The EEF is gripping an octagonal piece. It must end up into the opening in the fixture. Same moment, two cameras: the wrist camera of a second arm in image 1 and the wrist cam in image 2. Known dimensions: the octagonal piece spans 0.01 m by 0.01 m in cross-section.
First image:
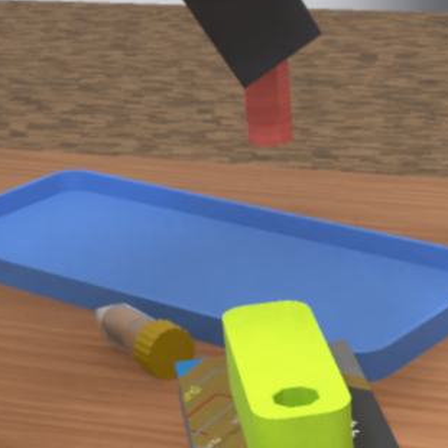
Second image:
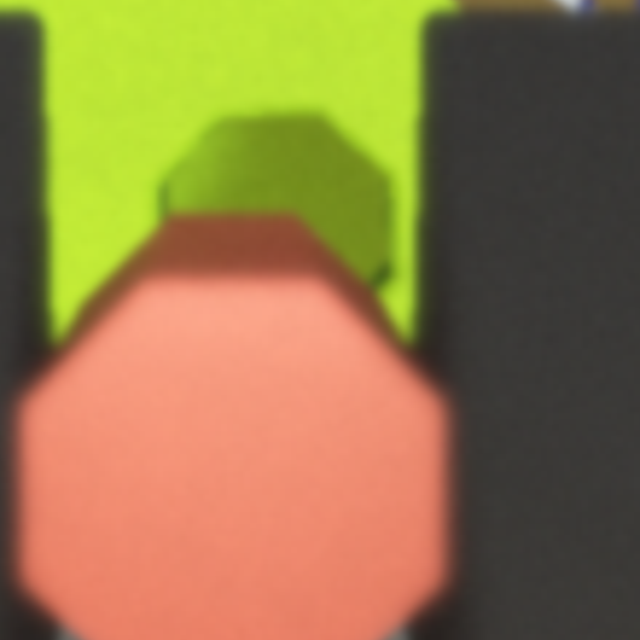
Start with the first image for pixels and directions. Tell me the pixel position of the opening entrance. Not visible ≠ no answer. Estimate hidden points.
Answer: (295, 395)
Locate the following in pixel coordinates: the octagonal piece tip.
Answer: (270, 138)
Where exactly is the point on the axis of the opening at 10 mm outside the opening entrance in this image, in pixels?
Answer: (292, 359)
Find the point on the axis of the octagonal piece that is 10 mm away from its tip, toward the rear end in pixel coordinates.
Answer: (266, 94)
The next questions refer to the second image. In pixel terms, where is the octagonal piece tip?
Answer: (232, 363)
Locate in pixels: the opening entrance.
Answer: (274, 232)
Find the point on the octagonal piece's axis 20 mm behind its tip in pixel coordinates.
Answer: (232, 422)
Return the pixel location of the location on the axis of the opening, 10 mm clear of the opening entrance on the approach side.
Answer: (272, 243)
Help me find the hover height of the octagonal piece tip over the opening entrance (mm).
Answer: 65
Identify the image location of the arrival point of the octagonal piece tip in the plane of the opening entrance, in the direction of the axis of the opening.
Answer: (263, 253)
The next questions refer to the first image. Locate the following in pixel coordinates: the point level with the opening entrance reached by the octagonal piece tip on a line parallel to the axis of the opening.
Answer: (291, 395)
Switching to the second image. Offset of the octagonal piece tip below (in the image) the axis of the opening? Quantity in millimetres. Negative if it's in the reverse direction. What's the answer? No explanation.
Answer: 1
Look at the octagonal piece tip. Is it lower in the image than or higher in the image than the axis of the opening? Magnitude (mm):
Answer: 1 mm lower
